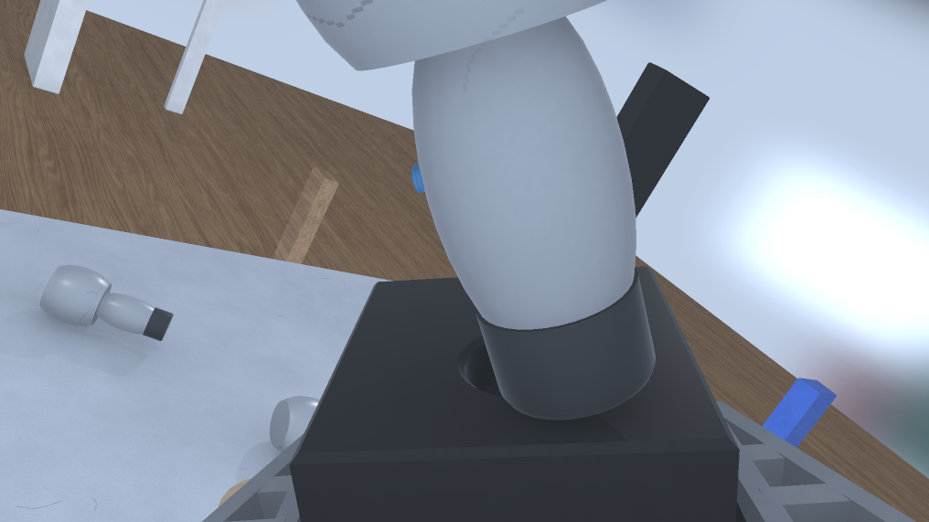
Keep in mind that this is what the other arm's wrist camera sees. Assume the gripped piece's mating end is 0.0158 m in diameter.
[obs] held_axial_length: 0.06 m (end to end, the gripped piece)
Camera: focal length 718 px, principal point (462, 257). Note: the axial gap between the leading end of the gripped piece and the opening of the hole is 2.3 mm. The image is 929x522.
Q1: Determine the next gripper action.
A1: Tilt the gripped piece's tail end 11° to the right and 2° further from the camera, pivoting on its tip. Move the gripped piece 4 mm to the left and 8 mm further from the camera. Then slide it straight in.
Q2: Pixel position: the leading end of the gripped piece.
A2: (576, 373)
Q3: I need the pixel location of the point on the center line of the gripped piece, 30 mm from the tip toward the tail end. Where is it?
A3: (500, 79)
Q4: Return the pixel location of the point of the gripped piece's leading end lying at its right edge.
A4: (652, 359)
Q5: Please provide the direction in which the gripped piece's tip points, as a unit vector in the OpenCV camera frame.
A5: [0.27, 0.90, 0.35]
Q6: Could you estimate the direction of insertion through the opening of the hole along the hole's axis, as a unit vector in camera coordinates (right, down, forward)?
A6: [0.09, 0.93, 0.34]
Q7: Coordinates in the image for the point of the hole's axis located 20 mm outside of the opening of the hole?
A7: (525, 184)
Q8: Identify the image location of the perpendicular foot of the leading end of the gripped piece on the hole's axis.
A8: (534, 339)
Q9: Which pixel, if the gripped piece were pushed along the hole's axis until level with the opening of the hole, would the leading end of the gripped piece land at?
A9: (577, 393)
